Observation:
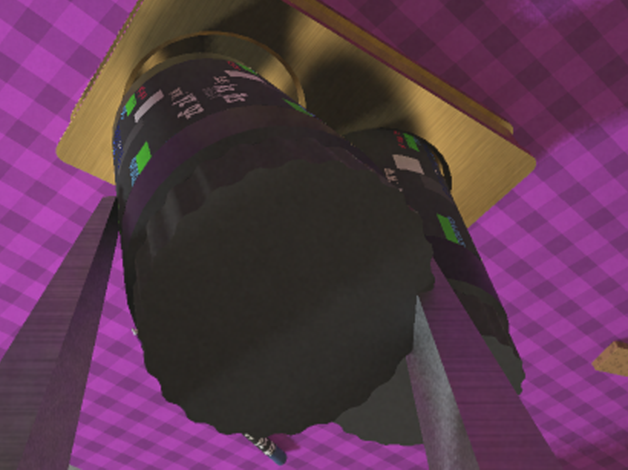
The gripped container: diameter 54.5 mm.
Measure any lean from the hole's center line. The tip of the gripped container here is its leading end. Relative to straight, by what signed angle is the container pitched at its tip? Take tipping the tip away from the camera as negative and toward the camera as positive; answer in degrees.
-19°
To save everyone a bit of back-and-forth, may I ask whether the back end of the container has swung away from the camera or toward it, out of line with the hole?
Toward
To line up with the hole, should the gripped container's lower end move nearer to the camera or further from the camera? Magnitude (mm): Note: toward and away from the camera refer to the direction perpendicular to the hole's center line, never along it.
2.1 mm nearer
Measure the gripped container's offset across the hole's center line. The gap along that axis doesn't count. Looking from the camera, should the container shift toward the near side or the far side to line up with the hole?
Near side
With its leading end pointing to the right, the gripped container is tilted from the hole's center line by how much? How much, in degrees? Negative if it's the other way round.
-12
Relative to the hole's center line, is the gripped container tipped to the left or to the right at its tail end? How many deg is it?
12 degrees right
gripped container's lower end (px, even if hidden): (199, 135)
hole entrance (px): (214, 114)
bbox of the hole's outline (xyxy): [128, 37, 299, 181]
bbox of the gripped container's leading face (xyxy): [118, 58, 273, 208]
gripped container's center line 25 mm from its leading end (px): (213, 161)
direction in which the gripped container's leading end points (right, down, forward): [-0.26, -0.24, 0.94]
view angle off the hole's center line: 33 degrees
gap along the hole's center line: 9.6 mm
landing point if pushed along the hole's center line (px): (200, 118)
